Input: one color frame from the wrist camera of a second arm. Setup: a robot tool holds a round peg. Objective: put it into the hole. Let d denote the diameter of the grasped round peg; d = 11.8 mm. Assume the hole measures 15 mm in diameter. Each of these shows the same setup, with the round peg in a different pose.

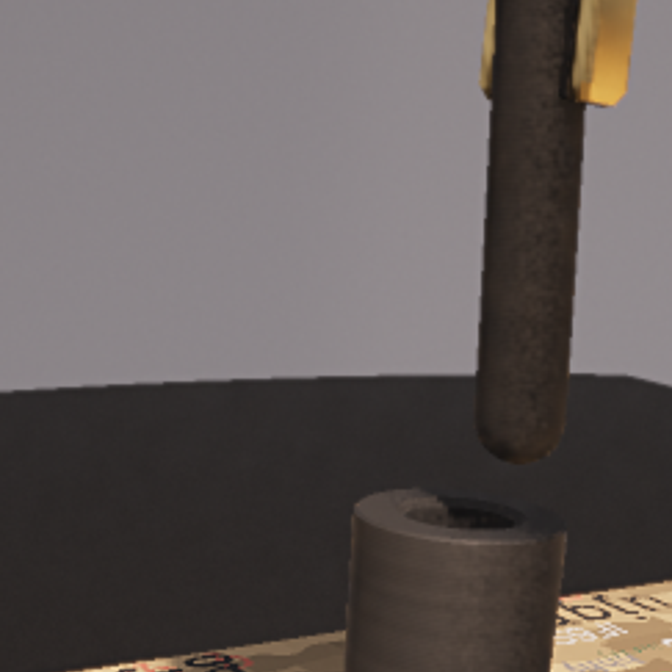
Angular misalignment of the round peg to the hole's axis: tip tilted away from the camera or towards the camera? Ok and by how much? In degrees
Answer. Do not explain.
0 deg
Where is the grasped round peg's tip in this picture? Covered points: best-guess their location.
[516, 462]

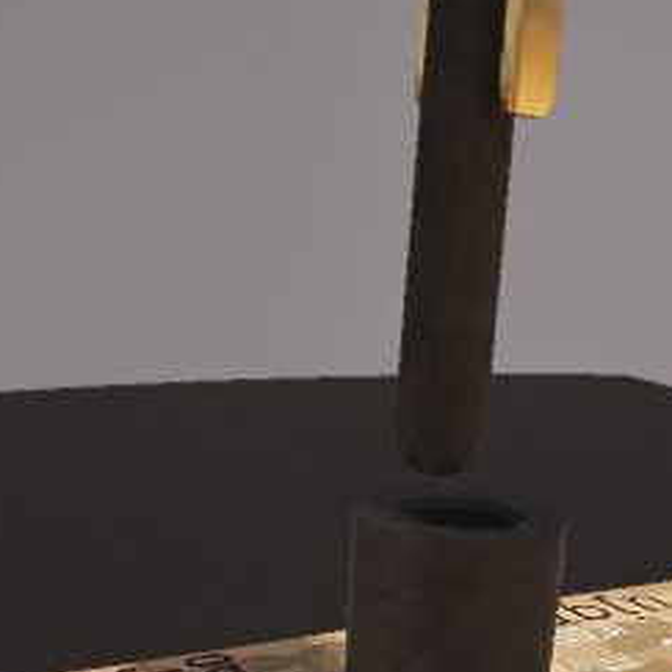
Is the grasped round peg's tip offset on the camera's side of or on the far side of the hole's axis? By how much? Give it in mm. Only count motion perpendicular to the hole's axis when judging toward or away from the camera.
0 mm
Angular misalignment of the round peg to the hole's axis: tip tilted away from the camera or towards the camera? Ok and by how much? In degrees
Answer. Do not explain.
Away, 1 deg
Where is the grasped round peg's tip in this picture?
[435, 474]

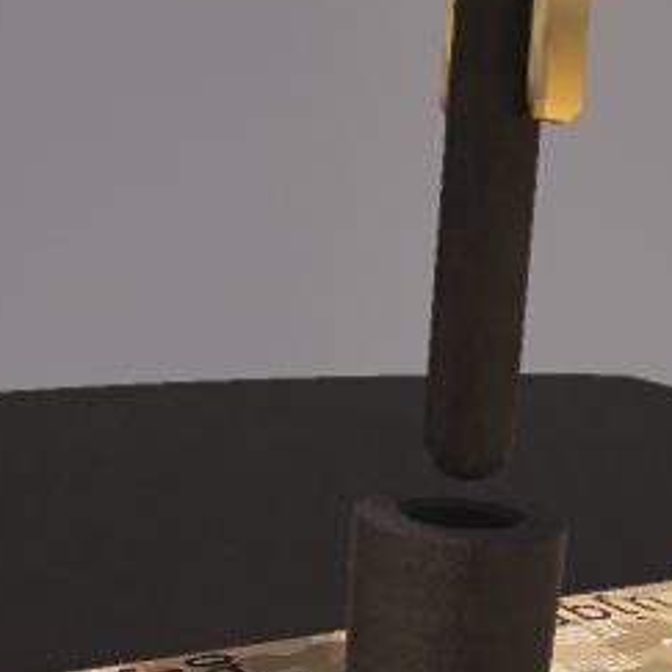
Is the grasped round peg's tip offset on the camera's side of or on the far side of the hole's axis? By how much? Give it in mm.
0 mm
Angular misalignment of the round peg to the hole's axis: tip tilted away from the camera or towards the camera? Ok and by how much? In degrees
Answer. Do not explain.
0 deg
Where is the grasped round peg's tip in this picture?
[464, 479]
